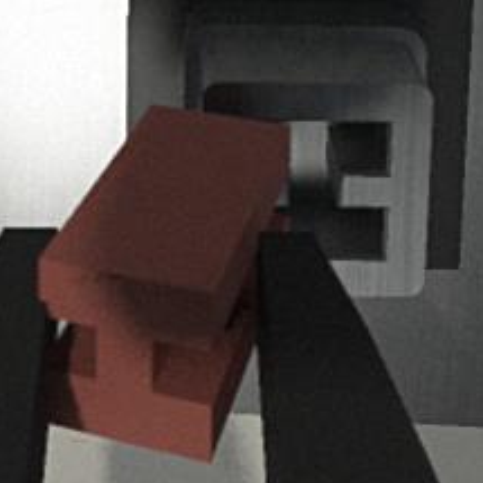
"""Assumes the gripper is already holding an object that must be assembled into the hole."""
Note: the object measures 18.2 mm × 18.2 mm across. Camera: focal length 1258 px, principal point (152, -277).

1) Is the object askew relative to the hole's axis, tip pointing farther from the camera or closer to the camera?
farther
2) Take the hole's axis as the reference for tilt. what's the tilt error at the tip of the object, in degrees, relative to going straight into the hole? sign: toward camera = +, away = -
-3°
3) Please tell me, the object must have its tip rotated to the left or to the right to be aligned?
To the left.
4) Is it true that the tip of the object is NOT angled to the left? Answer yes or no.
yes
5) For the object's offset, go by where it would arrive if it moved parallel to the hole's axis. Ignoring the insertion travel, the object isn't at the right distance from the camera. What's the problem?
It's too close to the camera.
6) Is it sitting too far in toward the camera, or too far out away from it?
Too far in toward the camera
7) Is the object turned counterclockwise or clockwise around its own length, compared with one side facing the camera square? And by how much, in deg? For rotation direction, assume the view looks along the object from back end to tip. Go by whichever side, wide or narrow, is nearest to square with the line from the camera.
24° counterclockwise
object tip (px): (218, 182)
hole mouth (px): (314, 190)
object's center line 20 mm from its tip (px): (172, 268)
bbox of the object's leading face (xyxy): [149, 104, 291, 261]
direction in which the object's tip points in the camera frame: [0.31, -0.14, 0.94]
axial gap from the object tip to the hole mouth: 5.6 mm
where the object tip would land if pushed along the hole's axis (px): (217, 160)
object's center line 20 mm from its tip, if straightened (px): (225, 274)
